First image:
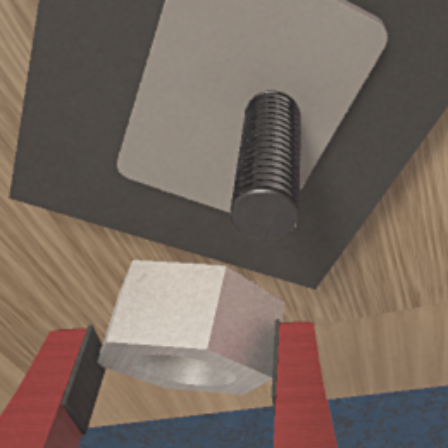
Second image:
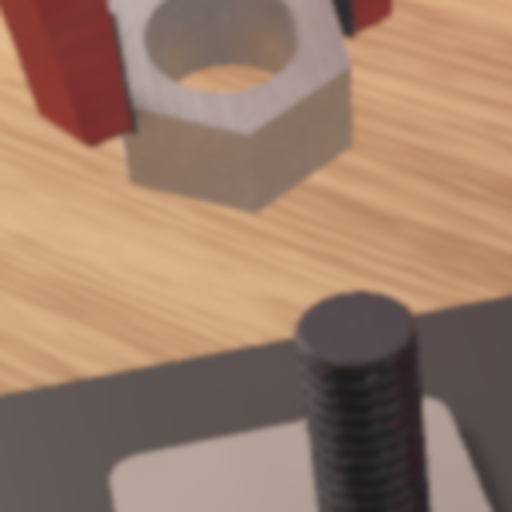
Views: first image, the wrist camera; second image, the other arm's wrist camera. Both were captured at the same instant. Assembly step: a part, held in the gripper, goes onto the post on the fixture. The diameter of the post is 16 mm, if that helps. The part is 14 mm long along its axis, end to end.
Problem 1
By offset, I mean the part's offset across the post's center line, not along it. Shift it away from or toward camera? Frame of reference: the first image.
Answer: Away

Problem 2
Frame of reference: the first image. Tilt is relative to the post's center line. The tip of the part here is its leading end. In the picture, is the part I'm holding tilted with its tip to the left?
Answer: No

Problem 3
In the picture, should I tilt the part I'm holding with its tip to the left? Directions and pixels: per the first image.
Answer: Yes

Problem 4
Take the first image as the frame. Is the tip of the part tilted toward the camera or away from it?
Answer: toward
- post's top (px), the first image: [264, 216]
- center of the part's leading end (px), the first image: [202, 295]
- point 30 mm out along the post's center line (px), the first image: [255, 323]
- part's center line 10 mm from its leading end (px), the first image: [188, 350]
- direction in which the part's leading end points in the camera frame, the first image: [0.08, -0.87, 0.49]
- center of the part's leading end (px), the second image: [230, 119]
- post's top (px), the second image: [355, 324]
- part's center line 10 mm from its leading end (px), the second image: [224, 58]
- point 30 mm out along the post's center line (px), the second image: [333, 117]
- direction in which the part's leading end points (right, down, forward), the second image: [-0.07, 0.55, 0.83]
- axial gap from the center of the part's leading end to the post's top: 29.9 mm
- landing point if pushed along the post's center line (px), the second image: [261, 324]
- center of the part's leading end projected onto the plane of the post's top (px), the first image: [221, 188]

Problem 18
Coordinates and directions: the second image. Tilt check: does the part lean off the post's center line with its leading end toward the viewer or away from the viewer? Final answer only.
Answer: away
